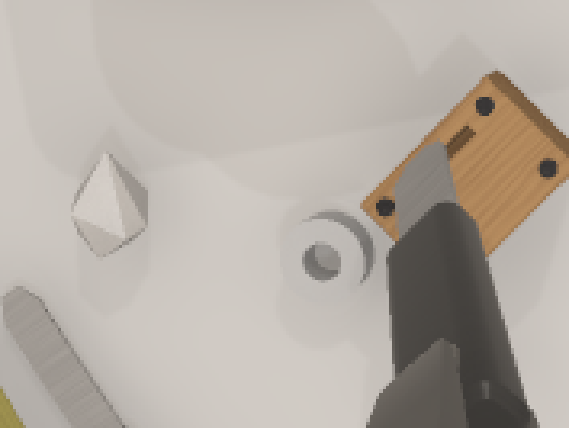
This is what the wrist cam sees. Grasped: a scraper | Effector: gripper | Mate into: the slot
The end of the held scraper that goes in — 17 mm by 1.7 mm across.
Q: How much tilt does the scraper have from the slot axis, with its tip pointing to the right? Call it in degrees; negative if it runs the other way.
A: -12

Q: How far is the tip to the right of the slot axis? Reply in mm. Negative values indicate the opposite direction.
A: -6.9

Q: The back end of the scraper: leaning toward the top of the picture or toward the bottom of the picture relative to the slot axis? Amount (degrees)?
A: down, 11°

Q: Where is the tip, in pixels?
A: (417, 156)

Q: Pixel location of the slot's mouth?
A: (447, 153)

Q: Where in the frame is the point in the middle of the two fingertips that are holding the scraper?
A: (456, 395)

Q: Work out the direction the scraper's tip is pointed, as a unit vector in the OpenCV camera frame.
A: [-0.08, -0.24, 0.97]

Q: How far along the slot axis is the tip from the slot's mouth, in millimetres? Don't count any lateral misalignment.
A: Can't tell exactly when looking along the axis: probably 0 to 25 mm. A side view would help.

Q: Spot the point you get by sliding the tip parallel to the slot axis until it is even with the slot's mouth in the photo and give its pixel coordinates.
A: (421, 153)

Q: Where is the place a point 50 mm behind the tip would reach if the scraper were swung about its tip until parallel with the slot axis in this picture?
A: (378, 184)
